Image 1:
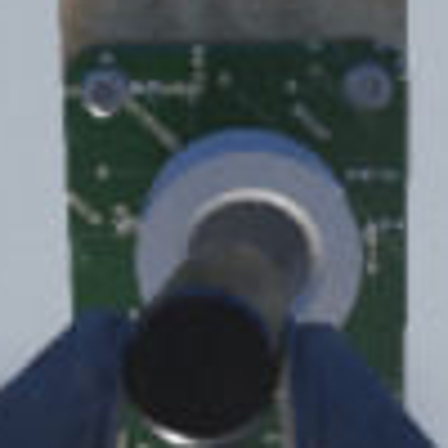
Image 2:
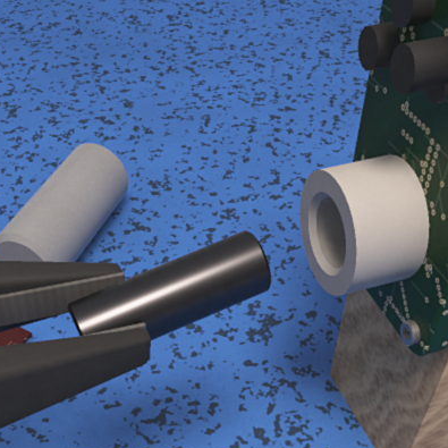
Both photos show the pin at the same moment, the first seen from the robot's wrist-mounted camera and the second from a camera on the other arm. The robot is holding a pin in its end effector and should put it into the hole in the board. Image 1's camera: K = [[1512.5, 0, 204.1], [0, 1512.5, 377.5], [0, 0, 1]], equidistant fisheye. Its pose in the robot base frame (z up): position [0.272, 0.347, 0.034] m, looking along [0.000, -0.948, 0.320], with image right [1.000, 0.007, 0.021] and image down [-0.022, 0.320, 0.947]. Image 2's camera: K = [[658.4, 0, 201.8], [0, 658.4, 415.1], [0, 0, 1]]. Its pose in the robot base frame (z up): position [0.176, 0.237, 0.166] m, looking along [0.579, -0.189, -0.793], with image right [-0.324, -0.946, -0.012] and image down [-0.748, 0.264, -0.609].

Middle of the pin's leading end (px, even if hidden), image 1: (229, 301)
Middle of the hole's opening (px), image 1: (249, 263)
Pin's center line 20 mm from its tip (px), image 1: (216, 330)
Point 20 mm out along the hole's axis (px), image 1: (256, 310)
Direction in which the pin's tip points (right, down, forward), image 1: [0.08, -0.18, 0.98]
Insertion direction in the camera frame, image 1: [-0.01, -0.32, 0.95]
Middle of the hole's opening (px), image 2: (326, 234)
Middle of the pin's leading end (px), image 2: (258, 260)
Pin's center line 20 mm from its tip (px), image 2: (169, 297)
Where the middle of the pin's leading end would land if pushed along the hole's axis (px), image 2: (331, 242)
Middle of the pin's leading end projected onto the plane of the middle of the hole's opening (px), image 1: (225, 262)
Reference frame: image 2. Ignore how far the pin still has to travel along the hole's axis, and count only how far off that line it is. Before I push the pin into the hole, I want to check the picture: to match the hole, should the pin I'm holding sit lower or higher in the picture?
higher
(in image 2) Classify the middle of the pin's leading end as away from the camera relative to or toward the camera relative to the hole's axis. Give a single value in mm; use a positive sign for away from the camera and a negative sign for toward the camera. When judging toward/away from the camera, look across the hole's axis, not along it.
-2.0
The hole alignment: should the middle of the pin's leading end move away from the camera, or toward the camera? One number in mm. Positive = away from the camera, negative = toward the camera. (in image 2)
2.0
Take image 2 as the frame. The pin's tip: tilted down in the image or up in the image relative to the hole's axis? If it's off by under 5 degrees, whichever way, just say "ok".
Up
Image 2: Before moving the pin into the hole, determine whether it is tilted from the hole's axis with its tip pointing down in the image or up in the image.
Up
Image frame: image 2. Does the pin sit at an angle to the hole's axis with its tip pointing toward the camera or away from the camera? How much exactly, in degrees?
Toward, 1.9 degrees
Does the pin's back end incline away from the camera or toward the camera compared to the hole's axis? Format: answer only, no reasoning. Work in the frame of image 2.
Away
